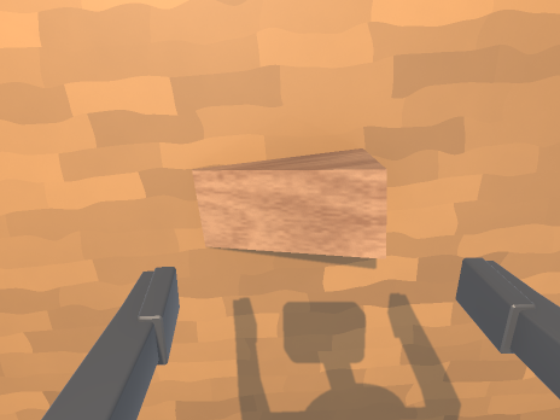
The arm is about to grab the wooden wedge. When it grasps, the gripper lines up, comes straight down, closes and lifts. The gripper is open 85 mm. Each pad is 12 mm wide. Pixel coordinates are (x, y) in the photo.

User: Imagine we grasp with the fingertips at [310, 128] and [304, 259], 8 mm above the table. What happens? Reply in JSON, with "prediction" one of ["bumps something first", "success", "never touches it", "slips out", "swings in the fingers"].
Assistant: {"prediction": "success"}
